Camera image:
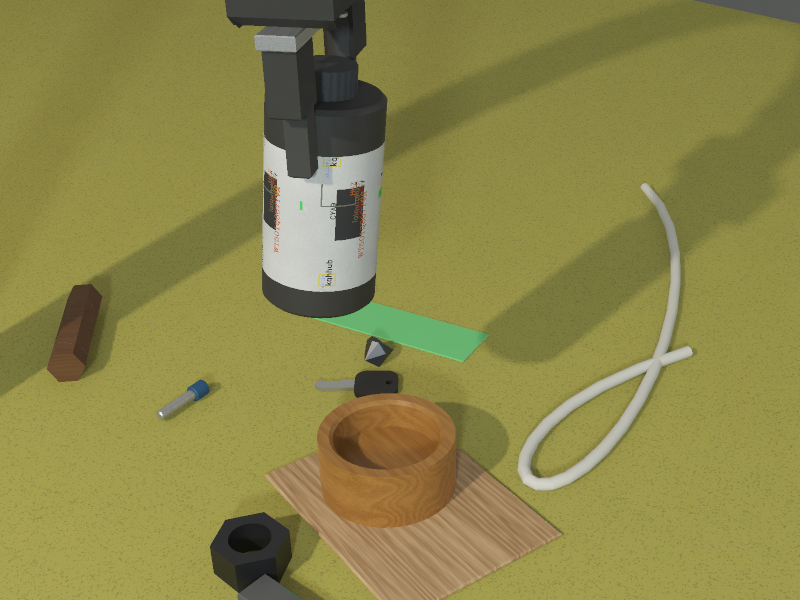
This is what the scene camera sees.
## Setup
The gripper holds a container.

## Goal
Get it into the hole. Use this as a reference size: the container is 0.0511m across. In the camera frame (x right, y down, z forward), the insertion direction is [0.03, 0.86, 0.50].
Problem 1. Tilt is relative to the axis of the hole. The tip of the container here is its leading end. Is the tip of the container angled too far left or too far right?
Too far left

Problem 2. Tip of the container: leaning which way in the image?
Left

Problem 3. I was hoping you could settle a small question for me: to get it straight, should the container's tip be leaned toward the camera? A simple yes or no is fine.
No

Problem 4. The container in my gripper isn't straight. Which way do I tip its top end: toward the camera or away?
Toward the camera.

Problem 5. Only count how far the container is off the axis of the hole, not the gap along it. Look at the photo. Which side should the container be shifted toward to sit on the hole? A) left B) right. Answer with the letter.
B

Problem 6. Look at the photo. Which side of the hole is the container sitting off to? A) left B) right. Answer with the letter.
A

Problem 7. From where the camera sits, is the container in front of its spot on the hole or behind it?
in front

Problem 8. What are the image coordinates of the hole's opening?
(386, 433)

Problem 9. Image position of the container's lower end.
(318, 293)

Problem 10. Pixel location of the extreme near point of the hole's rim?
(389, 466)

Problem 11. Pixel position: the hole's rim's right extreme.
(440, 429)

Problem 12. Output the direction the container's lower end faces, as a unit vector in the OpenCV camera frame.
[-0.07, 0.88, 0.47]

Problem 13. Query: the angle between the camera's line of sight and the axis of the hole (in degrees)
53°

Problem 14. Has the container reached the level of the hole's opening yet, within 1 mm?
No

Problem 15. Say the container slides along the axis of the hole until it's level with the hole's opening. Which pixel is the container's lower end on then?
(330, 441)

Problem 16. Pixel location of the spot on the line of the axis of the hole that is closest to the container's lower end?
(379, 284)
